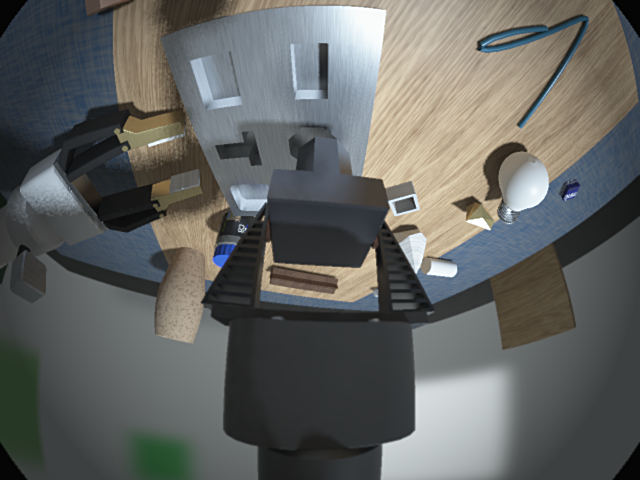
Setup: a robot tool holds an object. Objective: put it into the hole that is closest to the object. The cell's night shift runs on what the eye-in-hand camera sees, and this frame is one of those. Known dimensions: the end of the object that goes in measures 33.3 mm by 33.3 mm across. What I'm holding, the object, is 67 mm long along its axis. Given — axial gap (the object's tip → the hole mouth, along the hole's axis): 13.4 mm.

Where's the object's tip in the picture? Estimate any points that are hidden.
[323, 159]
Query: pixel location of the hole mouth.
[313, 146]
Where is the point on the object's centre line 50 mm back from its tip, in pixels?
[323, 213]
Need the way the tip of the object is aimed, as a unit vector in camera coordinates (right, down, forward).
[0.01, -0.81, 0.58]
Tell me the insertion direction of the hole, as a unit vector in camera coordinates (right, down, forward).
[0.01, -0.87, 0.50]
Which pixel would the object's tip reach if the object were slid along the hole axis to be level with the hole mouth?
[323, 147]
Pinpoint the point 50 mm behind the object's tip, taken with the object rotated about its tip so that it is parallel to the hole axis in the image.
[322, 219]
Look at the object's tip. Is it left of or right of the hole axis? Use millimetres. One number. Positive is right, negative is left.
7
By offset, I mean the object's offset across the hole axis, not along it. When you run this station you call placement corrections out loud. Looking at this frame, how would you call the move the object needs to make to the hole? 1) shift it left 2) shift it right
1
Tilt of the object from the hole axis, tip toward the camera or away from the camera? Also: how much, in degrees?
away, 5.8 degrees
